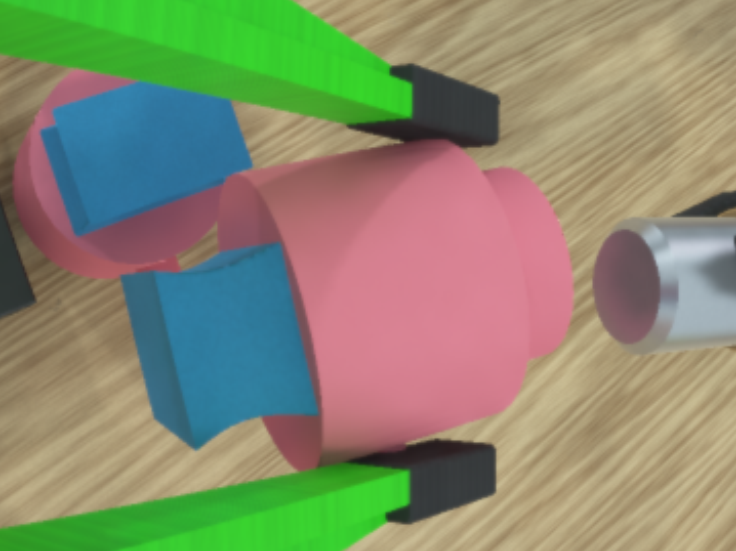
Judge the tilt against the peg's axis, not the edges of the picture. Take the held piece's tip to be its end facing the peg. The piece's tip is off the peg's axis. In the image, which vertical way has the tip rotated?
Up
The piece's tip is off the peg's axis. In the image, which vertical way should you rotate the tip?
Down
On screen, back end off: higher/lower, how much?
Lower, 10°
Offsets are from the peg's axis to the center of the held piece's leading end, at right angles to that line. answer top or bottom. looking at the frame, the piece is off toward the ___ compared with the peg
top
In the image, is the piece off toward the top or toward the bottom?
Top
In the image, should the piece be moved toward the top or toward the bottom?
Bottom
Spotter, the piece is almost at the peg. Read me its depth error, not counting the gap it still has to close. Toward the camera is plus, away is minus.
-12 mm
